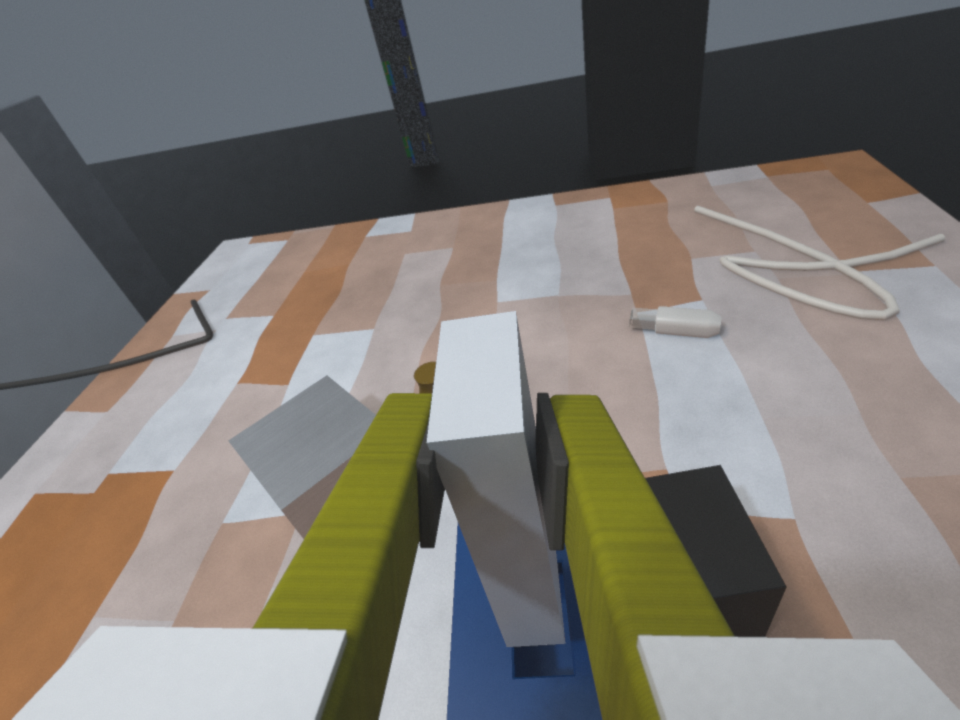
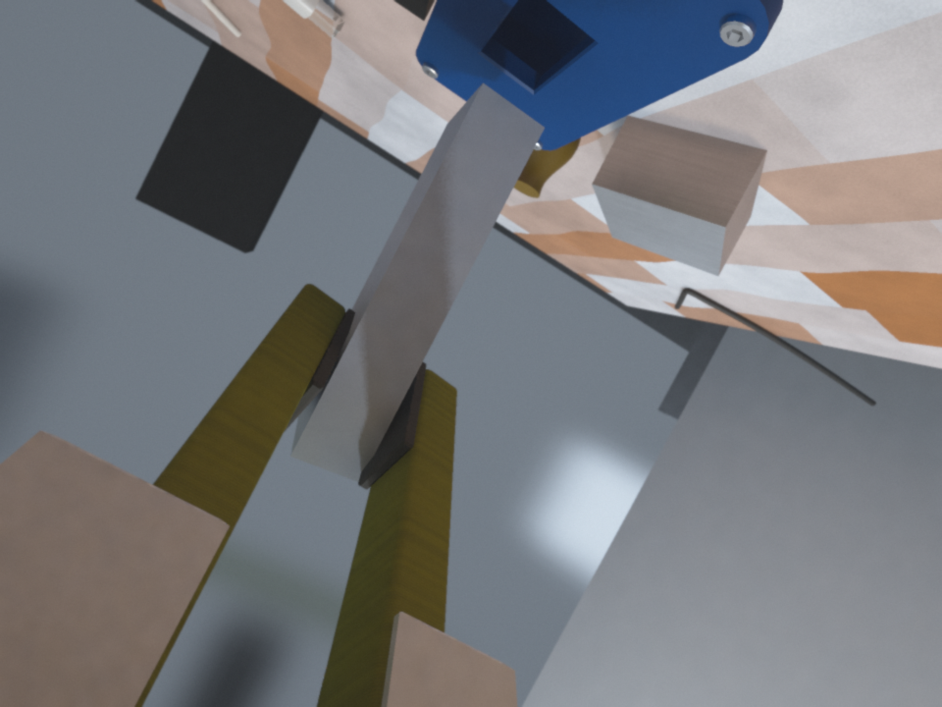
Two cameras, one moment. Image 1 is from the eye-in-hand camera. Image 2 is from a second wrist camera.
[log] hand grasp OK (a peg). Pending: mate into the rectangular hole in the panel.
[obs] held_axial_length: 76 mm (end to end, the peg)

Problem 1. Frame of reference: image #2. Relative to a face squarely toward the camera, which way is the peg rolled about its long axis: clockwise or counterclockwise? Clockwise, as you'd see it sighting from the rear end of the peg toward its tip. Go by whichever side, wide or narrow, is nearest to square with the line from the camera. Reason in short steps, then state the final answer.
Across its tip, its midline runs from [462, 105] to [517, 144]
Square to the camera, that would run from [461, 107] to [519, 142]
So it's rolled about 9° clockwise
So: Clockwise
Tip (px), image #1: [532, 585]
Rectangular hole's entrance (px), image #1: [539, 614]
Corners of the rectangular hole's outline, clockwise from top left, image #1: [510, 565], [561, 561], [573, 673], [514, 676]
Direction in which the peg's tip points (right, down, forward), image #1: [0.18, 0.74, 0.64]
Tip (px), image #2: [490, 125]
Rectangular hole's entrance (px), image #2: [530, 48]
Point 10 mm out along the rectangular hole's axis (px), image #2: [508, 92]
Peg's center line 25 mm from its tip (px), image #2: [435, 231]
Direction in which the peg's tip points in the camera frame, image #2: [0.46, -0.88, -0.03]
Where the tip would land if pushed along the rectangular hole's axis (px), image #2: [530, 48]
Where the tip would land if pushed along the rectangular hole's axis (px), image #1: [539, 614]
